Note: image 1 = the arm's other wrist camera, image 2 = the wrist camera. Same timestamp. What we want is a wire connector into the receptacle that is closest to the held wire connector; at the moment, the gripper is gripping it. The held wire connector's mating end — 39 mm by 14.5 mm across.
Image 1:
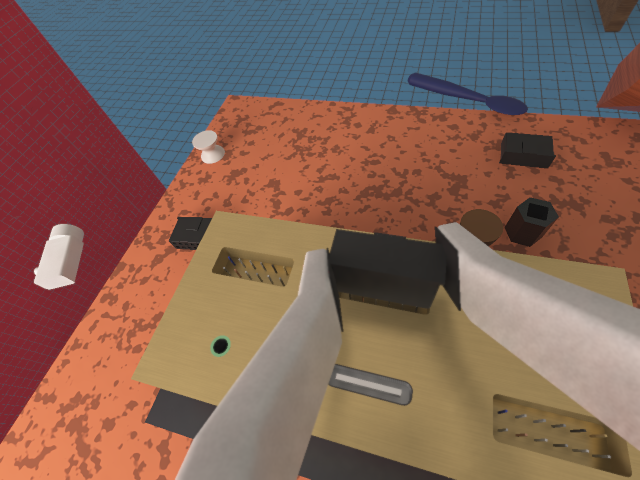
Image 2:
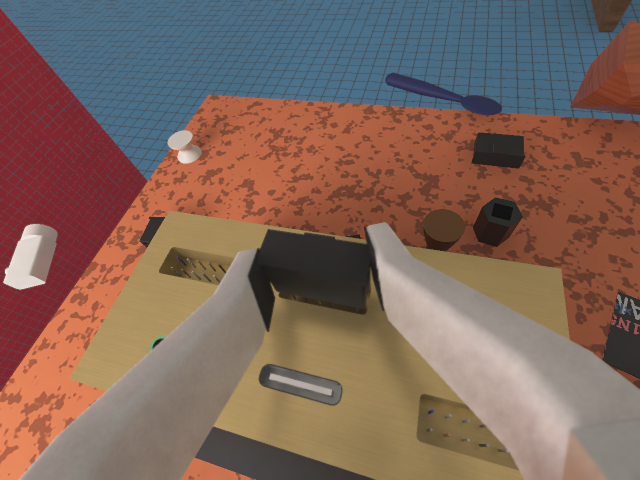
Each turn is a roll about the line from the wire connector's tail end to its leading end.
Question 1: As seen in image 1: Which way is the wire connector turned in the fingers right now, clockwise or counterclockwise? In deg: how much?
Clockwise, 22°
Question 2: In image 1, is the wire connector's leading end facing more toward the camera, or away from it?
Away
